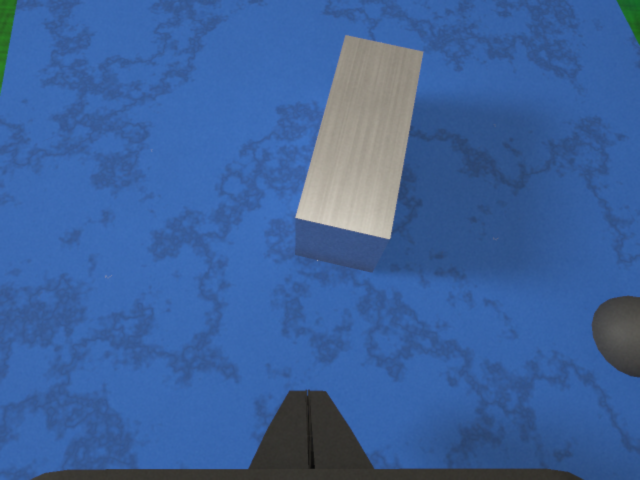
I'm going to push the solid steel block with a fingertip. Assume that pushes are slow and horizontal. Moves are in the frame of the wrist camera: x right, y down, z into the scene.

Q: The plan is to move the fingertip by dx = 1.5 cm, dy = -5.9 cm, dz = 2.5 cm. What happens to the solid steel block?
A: It slides along with almost no turn.

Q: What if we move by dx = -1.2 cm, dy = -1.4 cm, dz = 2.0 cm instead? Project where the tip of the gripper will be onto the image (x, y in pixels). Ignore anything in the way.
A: [275, 355]

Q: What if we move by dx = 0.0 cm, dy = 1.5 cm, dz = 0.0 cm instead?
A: [306, 460]
